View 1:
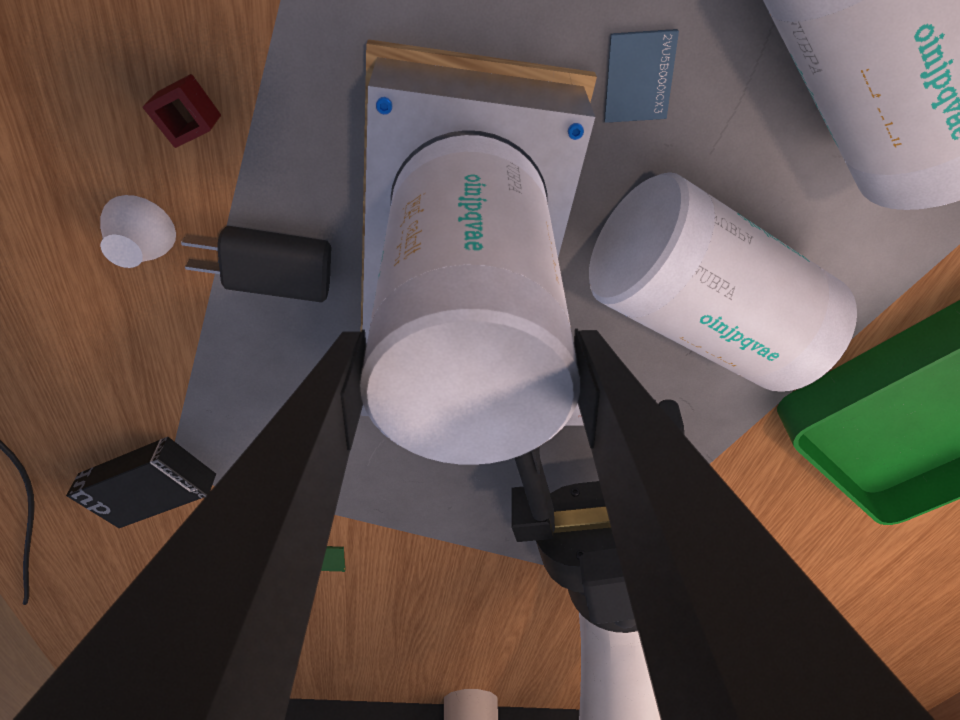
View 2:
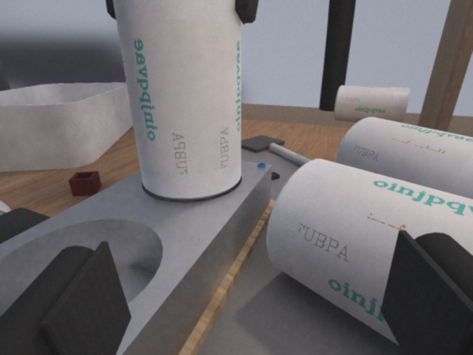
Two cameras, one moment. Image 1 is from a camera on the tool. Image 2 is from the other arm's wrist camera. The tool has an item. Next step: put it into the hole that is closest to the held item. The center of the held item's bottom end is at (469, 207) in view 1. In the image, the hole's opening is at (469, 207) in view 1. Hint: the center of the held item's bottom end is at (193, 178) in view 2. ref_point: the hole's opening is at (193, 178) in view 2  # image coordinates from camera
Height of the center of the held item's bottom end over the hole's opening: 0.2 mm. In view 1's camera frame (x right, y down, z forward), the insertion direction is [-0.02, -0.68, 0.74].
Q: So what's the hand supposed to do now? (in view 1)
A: It's lined up and straight, so slide it straight in.
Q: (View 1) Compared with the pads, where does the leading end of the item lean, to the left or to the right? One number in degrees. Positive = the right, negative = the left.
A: 0
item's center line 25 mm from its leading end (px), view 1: (469, 243)
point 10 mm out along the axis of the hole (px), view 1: (469, 220)
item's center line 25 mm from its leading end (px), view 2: (189, 137)
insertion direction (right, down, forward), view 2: [0.01, 0.91, 0.41]
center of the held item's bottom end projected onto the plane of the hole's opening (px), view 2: (193, 178)
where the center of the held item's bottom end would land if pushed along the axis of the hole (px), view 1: (469, 207)
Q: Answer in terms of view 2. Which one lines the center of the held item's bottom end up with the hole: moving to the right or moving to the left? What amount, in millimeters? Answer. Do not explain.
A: 0.0 mm
